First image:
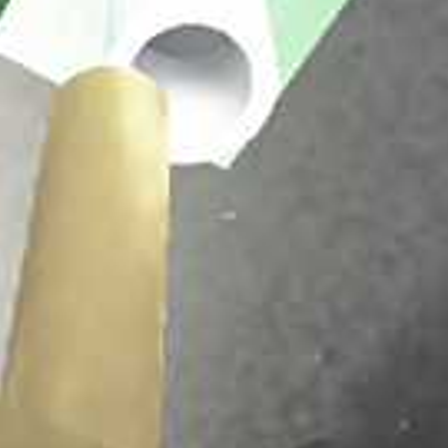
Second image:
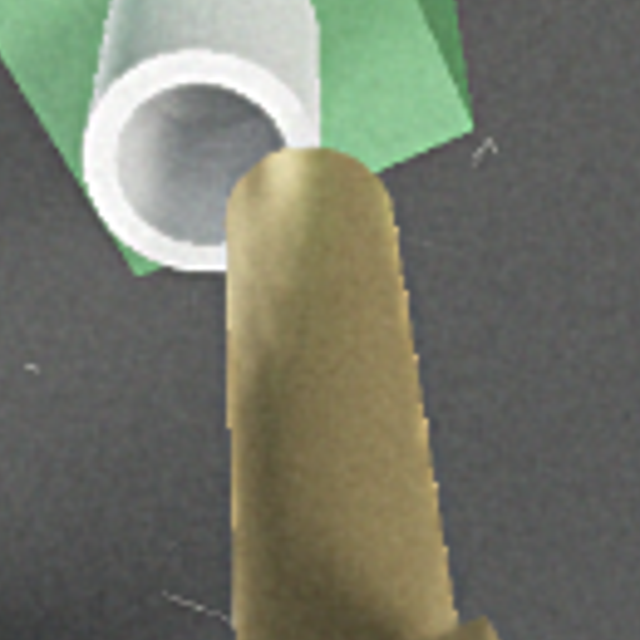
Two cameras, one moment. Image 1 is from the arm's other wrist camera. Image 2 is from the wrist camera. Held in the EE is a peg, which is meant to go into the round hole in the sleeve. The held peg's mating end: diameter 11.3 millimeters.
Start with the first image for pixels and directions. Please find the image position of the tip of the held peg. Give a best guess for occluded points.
[110, 115]
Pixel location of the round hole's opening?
[189, 84]
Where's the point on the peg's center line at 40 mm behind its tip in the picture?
[80, 391]
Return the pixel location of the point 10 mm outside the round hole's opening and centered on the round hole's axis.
[193, 138]
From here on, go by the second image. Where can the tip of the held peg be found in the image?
[308, 215]
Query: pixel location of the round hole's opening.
[202, 166]
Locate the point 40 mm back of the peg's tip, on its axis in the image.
[342, 598]
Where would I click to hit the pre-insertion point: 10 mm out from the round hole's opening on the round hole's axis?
[197, 240]
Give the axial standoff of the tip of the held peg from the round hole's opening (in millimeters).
2.0 mm
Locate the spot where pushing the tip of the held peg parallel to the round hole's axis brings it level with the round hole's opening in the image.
[308, 200]
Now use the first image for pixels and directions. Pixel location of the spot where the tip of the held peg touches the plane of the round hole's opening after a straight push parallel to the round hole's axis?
[110, 105]
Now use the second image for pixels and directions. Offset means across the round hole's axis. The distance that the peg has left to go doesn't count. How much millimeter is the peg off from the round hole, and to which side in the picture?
7.2 mm to the right
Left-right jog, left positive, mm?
7.2 mm
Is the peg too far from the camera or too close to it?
Too far from the camera, by 2.1 mm.
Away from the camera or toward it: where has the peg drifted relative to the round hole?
Away from it
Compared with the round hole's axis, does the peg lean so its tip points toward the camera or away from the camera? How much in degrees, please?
toward, 1 degree
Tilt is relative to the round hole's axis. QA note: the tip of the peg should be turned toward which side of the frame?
Right
